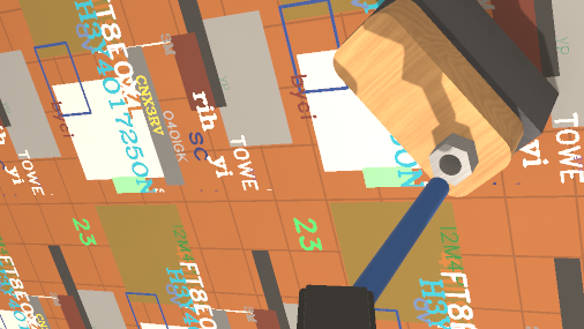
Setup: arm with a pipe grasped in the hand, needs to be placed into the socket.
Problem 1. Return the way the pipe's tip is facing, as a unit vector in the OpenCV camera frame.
[0.44, -0.43, 0.79]
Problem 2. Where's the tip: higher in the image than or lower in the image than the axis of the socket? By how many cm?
0.0 cm
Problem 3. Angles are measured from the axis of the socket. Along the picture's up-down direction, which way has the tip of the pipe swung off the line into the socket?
Upward
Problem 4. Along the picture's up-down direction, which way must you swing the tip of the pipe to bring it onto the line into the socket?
Downward
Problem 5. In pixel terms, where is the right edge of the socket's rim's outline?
(461, 167)
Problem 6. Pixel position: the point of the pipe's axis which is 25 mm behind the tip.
(410, 226)
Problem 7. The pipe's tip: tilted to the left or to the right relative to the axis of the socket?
right
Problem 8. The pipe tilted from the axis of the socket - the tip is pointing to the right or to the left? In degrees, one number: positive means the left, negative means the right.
-2.3
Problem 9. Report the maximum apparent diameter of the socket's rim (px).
23
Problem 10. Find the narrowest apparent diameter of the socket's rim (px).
20
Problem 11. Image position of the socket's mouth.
(450, 164)
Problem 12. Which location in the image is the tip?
(438, 187)
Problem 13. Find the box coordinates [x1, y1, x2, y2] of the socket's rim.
[438, 154, 461, 175]
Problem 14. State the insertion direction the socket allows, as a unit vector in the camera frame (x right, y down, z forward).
[0.41, -0.40, 0.82]
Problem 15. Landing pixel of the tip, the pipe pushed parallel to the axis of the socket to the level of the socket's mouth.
(452, 166)
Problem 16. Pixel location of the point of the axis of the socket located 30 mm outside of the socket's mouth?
(423, 205)
